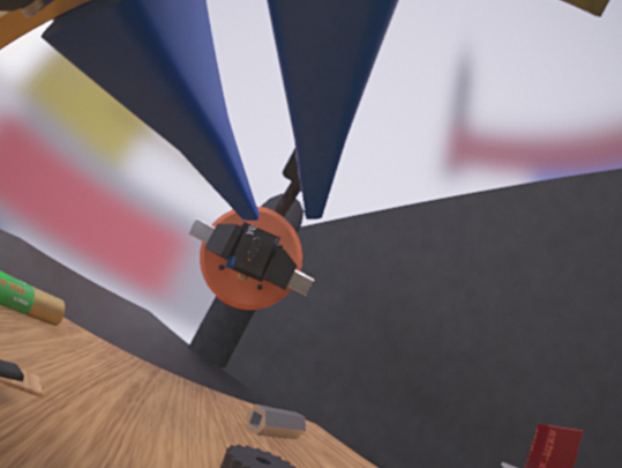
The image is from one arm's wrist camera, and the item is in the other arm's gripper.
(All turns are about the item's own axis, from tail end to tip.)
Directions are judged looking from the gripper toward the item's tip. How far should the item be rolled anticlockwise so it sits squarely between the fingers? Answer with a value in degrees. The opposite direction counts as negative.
5
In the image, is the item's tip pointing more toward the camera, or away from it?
Toward
